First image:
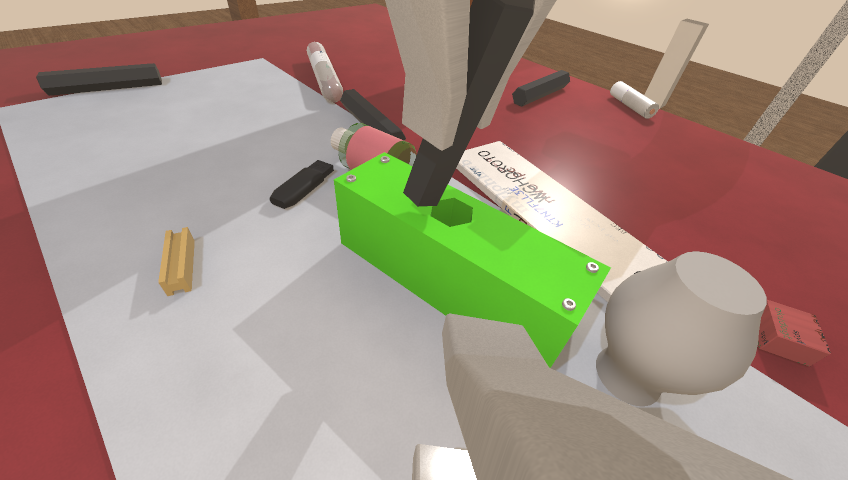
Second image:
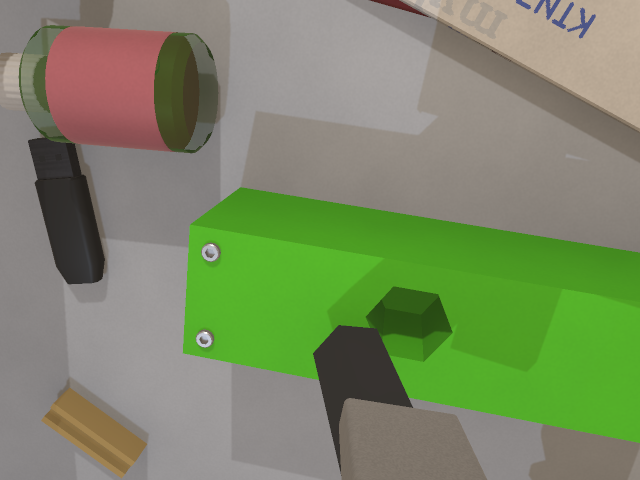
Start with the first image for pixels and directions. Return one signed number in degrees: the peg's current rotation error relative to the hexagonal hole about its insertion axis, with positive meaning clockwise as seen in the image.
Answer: 3
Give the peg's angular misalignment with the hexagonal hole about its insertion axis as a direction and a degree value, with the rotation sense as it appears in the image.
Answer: clockwise 3 deg
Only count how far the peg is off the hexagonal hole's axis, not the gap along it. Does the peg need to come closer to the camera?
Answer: Yes.
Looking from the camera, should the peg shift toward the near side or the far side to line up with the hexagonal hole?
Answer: Near side
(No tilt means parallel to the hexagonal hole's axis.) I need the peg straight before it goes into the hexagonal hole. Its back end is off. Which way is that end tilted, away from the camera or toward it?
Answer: Toward the camera.
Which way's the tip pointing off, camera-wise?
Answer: Away from the camera.
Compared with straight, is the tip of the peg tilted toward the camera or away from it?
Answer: The tip is tilted 11° away from the camera.
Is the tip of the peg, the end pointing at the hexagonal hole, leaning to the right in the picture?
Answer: No
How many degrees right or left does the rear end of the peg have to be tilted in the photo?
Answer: 13° left.
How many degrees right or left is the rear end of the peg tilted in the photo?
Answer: 13° right.
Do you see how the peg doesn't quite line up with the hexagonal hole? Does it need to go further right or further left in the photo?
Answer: It needs to go further right.
